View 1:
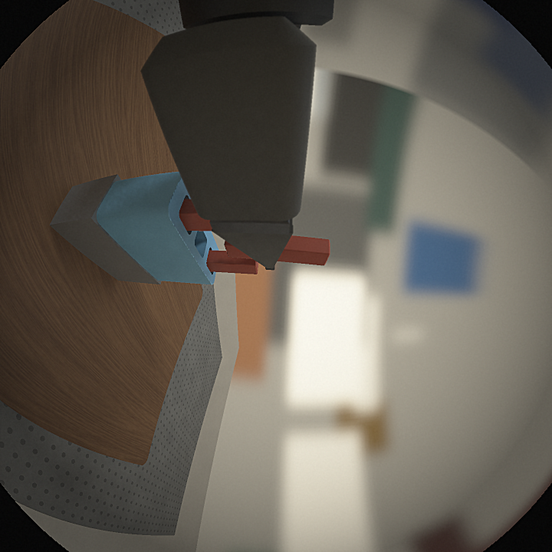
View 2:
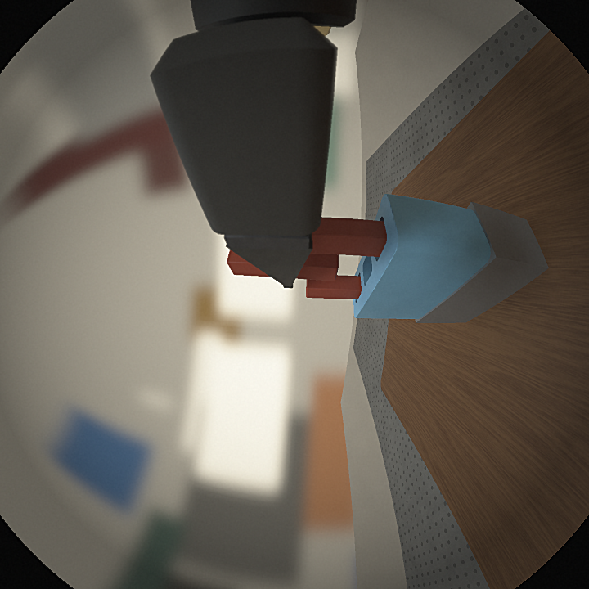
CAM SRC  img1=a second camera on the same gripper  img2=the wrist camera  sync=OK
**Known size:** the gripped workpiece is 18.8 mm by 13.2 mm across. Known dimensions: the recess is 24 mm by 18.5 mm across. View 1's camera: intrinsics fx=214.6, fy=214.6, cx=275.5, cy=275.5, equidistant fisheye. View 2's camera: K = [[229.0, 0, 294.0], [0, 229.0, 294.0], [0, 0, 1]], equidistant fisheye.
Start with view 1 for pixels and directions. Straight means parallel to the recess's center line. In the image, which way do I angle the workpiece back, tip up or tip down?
Tip down

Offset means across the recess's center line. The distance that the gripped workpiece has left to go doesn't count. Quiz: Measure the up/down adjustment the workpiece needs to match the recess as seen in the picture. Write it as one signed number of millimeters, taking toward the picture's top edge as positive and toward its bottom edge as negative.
+1.2 mm

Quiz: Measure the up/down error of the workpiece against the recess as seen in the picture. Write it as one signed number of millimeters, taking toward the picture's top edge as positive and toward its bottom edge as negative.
-1.2 mm

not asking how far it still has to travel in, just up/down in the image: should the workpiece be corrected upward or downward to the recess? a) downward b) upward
b

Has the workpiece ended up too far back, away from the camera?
Yes

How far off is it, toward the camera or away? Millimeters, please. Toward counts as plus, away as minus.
-1.4 mm
